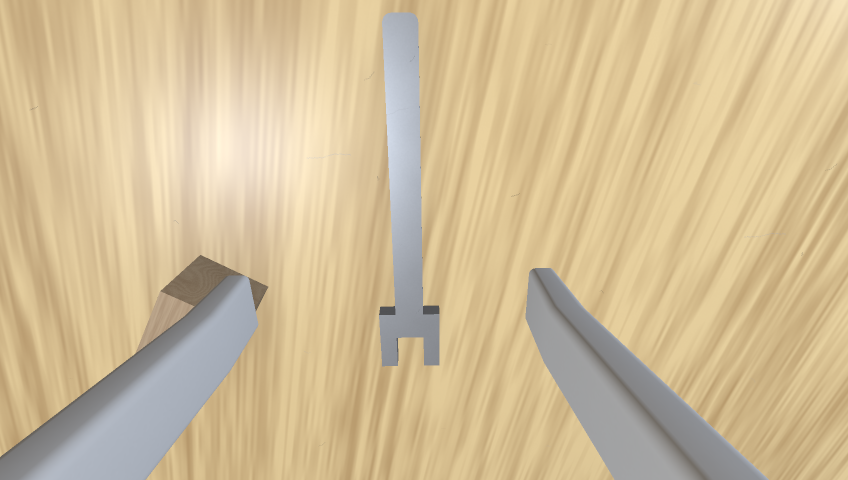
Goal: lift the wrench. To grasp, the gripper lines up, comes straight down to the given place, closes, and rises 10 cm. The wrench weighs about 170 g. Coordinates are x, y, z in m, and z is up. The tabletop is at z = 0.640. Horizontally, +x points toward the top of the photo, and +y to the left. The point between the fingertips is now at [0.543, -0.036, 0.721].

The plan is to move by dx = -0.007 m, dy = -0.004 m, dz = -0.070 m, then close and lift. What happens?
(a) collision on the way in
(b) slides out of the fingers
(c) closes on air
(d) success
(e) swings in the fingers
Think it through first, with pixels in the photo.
Open fingertips: [318, 235] and [499, 231]
Their height above the table: 0.011 m
Way in: clear.
Between the pads: nothing. They close 0.003 m short of it.
Answer: c

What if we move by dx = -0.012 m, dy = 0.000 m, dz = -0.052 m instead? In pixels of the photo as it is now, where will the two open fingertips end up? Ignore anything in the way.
[301, 262] and [496, 257]

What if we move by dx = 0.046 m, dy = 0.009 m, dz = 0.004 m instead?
[183, 155] and [511, 147]
